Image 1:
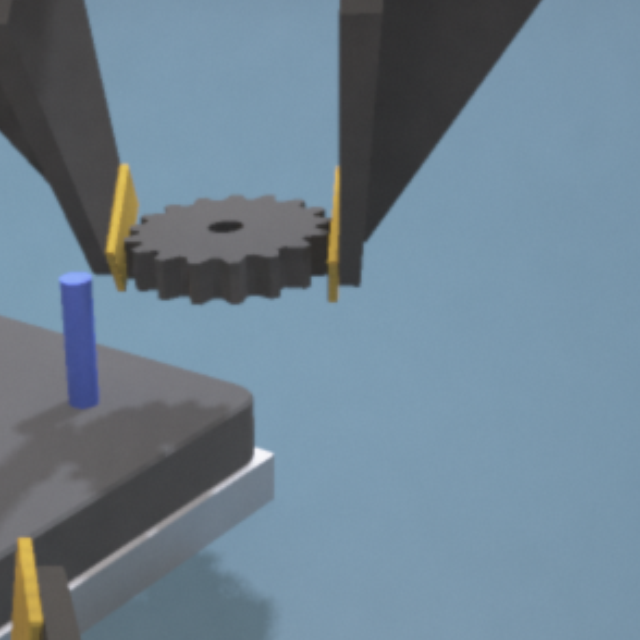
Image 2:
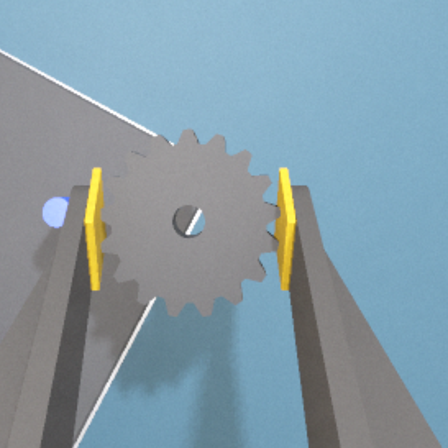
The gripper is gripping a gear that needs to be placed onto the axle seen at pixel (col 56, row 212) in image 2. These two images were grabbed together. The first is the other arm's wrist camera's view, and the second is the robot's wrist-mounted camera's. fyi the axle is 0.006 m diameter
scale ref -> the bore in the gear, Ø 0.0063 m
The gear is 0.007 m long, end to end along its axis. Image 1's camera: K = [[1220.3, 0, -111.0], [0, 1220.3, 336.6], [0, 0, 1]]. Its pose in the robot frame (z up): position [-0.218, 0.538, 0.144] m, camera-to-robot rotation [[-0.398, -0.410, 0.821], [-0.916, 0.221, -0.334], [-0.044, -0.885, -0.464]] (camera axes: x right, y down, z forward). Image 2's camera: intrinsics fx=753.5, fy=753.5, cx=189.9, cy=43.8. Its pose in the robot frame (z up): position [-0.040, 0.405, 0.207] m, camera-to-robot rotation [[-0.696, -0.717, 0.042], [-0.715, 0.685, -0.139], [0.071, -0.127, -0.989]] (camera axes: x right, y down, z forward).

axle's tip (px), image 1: x=75, y=278
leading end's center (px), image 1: x=228, y=266
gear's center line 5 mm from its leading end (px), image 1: x=226, y=239
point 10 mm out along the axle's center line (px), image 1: x=72, y=227
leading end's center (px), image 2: x=191, y=219
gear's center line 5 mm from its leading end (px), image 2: x=189, y=220
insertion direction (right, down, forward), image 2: [0.03, 0.18, 0.98]
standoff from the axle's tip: 3.3 mm
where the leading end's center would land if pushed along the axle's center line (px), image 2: x=191, y=218
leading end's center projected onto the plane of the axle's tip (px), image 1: x=228, y=283
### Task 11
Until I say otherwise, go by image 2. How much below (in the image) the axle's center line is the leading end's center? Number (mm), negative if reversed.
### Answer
1.2
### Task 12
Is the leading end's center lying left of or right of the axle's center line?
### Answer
right
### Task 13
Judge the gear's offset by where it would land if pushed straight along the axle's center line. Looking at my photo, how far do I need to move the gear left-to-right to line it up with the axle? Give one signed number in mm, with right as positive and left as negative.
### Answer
-28.0 mm
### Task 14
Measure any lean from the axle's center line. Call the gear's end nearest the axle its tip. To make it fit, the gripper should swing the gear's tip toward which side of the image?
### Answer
Left
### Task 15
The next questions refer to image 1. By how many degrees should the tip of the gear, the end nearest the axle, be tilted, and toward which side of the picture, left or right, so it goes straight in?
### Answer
2.3° to the left
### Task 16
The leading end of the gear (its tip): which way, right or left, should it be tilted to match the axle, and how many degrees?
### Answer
Left, 2.3°
